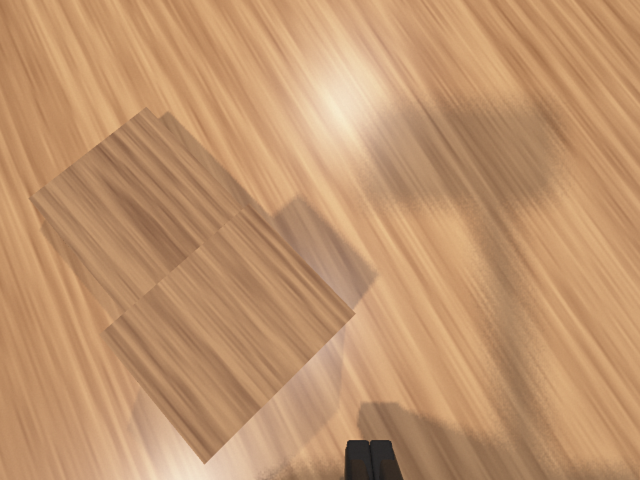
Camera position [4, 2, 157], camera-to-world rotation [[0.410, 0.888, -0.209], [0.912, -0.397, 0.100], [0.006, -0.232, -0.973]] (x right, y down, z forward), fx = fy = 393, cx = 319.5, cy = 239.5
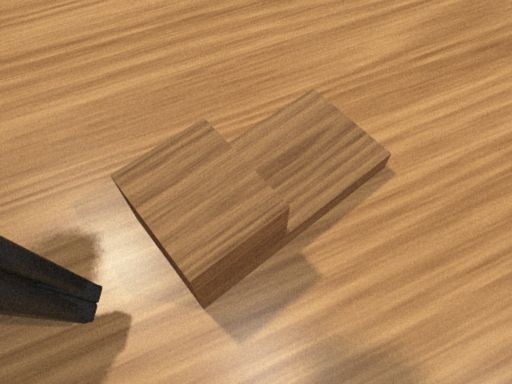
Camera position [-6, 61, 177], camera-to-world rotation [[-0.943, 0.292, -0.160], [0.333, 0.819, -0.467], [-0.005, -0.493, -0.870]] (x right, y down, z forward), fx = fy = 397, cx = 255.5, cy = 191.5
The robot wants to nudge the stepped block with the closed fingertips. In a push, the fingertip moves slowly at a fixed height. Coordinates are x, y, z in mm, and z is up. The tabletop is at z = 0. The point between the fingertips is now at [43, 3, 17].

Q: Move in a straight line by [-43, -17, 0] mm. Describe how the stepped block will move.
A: It slides along with almost no turn.

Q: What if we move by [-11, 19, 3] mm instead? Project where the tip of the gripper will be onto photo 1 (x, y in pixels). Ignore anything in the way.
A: [406, 390]

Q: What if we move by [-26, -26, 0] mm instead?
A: [263, 406]
